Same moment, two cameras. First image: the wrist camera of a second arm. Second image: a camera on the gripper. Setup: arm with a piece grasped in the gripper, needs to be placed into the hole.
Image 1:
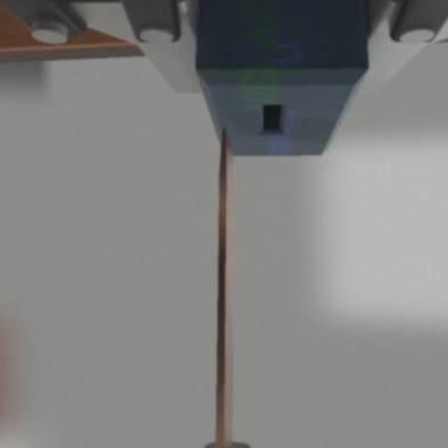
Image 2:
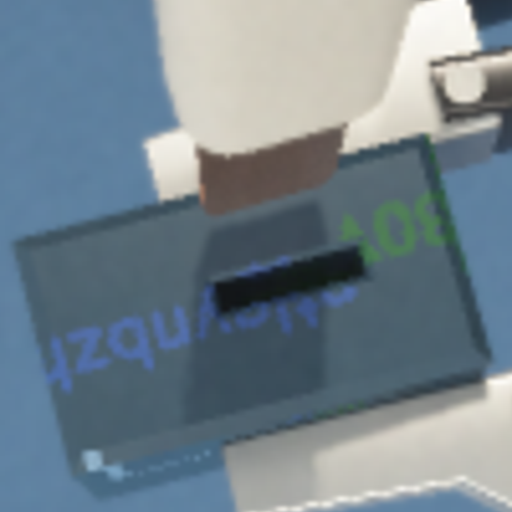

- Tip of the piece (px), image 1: (227, 137)
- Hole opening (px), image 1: (272, 121)
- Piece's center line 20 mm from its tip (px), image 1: (226, 244)
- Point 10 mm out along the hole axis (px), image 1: (272, 172)
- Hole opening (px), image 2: (290, 277)
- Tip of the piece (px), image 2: (266, 198)
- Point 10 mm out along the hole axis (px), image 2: (294, 262)
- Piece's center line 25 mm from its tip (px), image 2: (270, 149)
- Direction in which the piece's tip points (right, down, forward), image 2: [0.01, 0.14, 0.99]
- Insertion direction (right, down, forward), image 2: [0.00, 0.15, 0.99]
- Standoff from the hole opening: 3.1 mm
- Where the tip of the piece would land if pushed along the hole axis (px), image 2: (266, 204)
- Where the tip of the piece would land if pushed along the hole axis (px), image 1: (227, 122)
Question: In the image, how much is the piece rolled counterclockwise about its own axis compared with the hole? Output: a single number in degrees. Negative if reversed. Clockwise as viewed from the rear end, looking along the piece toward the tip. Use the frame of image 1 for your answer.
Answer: +1.4
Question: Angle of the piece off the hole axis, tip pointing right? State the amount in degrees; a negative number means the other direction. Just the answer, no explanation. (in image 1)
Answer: -0.3
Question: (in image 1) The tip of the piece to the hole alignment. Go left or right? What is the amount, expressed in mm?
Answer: 8.4 mm right
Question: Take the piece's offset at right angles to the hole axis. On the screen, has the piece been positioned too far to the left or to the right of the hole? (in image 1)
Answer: It has been positioned too far to the left.
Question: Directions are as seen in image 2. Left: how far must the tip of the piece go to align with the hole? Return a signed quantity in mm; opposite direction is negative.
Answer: -2.6
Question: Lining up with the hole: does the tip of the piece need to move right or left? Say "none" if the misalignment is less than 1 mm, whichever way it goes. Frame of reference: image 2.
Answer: Right
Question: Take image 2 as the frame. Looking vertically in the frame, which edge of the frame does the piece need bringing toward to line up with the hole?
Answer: The bottom edge
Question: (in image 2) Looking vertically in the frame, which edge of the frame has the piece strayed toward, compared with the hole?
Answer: The top edge
